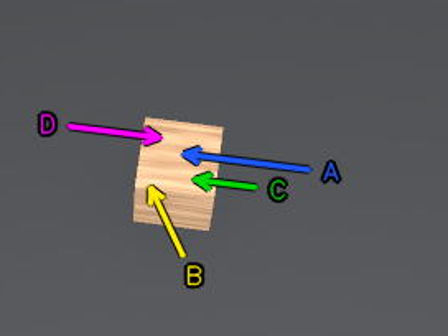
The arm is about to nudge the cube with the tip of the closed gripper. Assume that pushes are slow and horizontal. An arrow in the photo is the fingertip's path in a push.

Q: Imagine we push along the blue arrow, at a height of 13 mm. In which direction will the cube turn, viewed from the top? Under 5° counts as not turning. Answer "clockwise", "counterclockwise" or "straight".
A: counterclockwise
